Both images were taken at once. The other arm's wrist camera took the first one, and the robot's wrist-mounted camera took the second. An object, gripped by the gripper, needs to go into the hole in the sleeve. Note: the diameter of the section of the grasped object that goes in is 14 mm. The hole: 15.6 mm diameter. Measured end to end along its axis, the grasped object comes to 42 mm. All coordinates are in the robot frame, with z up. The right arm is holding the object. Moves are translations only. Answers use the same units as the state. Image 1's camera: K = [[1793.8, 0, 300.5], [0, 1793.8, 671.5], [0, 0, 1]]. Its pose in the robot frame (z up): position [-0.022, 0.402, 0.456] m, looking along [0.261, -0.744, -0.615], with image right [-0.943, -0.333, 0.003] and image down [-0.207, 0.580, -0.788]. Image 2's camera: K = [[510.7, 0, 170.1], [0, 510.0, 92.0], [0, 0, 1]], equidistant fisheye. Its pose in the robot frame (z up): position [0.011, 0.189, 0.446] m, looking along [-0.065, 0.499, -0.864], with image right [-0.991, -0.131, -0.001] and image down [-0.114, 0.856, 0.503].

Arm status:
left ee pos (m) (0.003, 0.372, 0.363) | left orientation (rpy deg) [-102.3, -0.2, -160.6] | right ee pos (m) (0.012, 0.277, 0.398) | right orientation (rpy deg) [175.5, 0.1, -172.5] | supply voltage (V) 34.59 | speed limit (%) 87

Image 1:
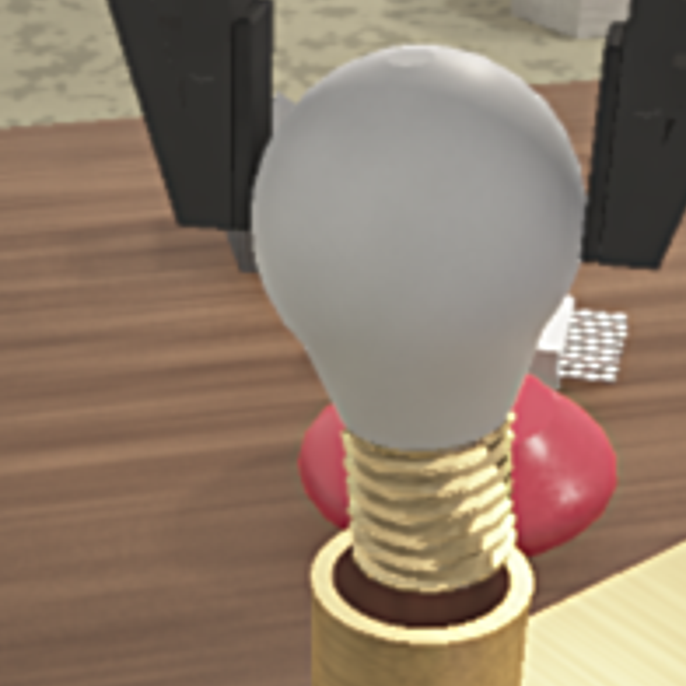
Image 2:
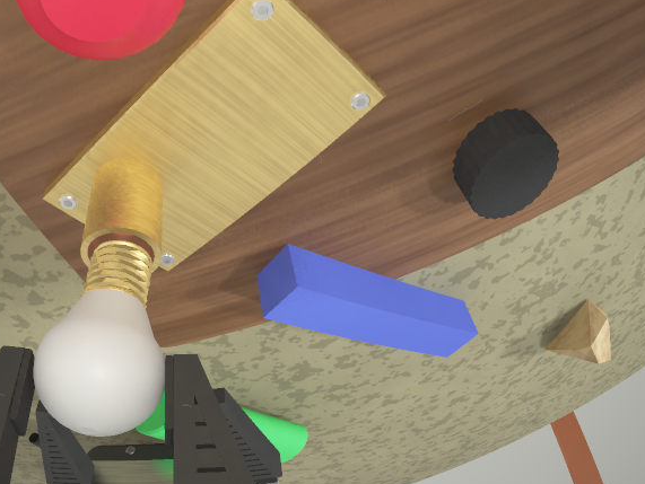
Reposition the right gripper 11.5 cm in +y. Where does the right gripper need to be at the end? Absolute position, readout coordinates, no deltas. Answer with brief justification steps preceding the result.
Now at (0.012, 0.277, 0.398)
Move by (0.000, 0.115, 0.000)
x: 0.012 + 0.000 = 0.012
y: 0.277 + 0.115 = 0.392
z: 0.398 + 0.000 = 0.398
Answer: (0.012, 0.392, 0.398)

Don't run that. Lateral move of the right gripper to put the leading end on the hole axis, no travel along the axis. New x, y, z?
(0.012, 0.278, 0.398)

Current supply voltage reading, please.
34.59 V
